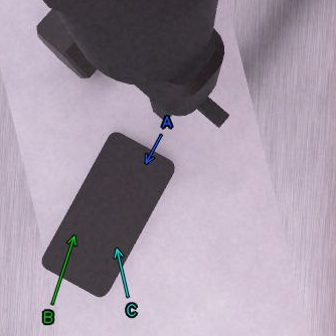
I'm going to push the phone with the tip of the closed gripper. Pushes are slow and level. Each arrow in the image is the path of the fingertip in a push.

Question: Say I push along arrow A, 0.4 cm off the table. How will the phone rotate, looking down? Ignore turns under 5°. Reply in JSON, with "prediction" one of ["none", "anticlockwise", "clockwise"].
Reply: {"prediction": "none"}
